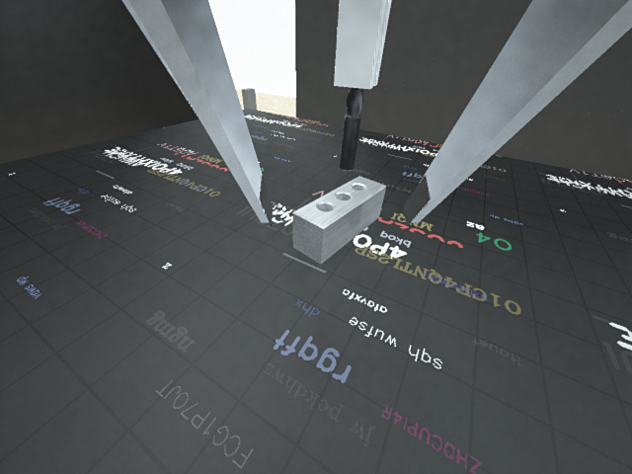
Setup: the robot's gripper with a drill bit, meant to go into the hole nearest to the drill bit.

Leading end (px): [346, 168]
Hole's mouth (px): [343, 196]
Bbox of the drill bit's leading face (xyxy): [340, 166, 352, 170]
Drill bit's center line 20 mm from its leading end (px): [350, 138]
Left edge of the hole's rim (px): [335, 195]
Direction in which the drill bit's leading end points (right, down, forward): [-0.04, 0.79, 0.61]
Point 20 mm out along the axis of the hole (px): [346, 170]
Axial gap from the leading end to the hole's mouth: 21.1 mm
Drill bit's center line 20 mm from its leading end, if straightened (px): [350, 138]
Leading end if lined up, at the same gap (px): [346, 168]
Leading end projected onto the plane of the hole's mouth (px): [343, 196]
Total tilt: 0 degrees
